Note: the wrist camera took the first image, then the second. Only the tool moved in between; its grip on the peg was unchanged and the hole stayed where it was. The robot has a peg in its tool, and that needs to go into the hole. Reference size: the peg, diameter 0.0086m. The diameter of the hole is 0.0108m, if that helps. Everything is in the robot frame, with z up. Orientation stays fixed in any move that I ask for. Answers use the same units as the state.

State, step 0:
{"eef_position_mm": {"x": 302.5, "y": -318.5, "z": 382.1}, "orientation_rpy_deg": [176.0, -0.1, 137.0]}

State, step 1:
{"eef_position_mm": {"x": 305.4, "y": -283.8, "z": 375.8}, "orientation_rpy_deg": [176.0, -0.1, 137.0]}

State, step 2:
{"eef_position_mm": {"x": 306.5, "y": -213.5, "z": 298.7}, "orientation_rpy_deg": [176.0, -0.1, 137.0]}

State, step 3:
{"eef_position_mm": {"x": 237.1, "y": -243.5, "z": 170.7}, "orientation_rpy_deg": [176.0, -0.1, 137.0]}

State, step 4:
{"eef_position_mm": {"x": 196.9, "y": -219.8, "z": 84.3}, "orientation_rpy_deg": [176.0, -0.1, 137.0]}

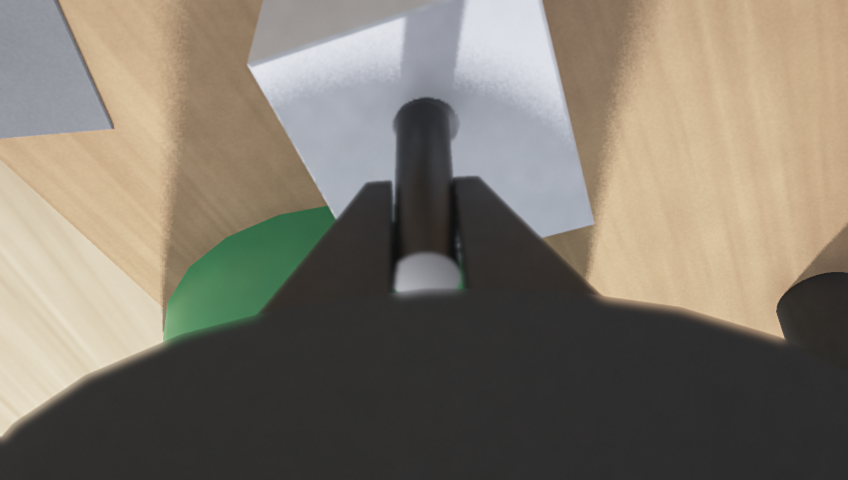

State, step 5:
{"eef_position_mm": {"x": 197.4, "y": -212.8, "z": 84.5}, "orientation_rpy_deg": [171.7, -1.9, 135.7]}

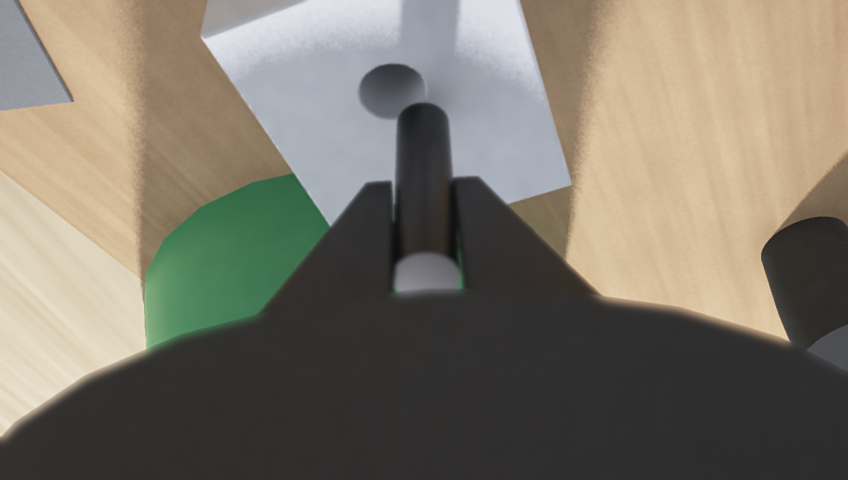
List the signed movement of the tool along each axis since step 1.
{"x": -108.0, "y": 71.0, "z": -291.3}

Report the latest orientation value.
[171.7, -1.9, 135.7]

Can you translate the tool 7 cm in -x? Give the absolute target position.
{"x": 127.4, "y": -212.8, "z": 84.5}
